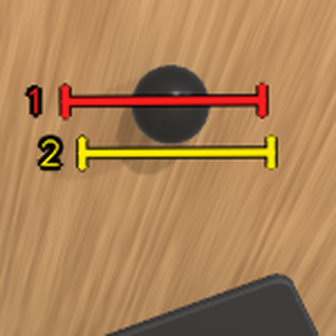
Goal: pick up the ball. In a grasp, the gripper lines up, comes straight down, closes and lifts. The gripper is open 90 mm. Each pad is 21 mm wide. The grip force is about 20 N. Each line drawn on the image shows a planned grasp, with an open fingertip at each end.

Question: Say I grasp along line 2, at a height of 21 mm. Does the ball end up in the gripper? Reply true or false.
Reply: false
